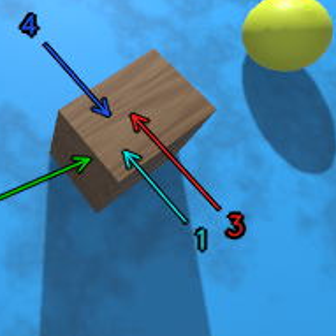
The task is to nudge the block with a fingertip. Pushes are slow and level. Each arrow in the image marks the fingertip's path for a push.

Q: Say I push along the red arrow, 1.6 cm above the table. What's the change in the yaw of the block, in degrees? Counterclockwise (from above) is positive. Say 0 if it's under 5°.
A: 27
